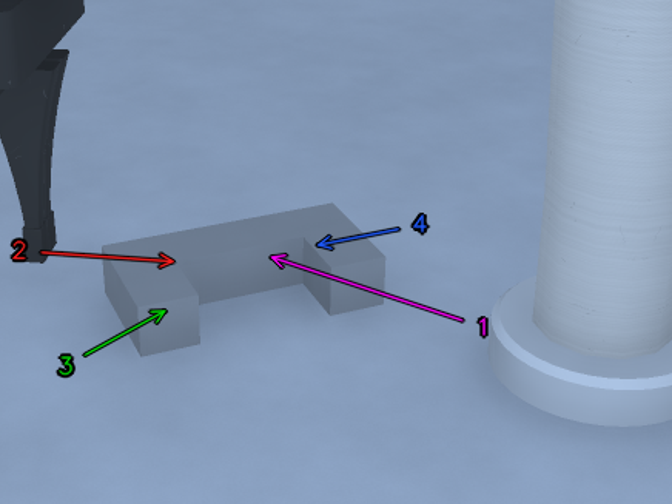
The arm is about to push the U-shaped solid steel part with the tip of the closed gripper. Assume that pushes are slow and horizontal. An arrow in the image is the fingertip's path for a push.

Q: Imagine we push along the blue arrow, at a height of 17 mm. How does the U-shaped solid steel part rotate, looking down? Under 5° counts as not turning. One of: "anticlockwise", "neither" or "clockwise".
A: neither
